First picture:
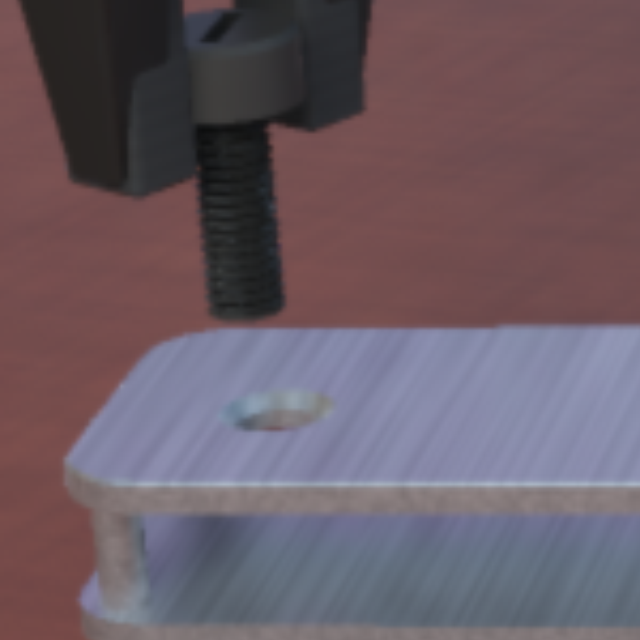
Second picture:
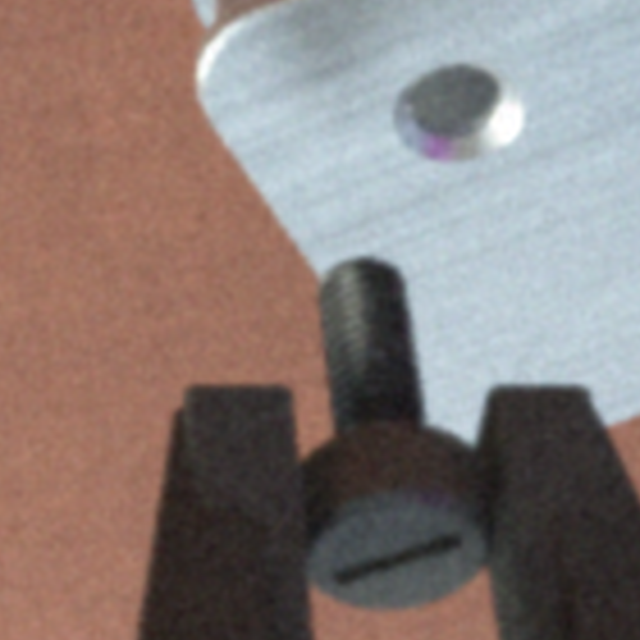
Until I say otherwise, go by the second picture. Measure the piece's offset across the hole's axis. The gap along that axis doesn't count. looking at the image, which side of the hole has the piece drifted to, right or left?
left
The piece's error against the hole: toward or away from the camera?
Away
